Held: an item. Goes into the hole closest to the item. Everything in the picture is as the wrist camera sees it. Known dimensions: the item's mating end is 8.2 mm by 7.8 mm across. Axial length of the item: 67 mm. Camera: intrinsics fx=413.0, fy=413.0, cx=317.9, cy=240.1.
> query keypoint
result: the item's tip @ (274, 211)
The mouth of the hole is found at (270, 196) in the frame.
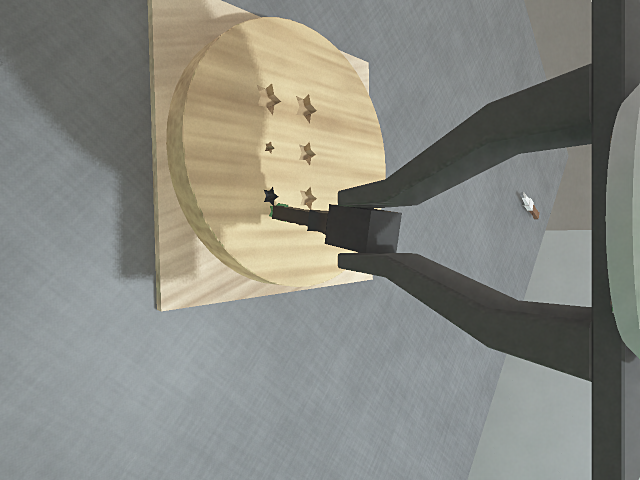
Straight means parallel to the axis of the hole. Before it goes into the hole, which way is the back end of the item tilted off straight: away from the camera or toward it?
The back end is tilted 3° toward the camera.
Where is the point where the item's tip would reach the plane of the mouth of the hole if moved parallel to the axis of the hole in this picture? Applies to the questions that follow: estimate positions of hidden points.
(271, 211)
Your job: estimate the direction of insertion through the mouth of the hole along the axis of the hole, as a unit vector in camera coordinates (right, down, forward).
[-0.69, 0.00, 0.72]
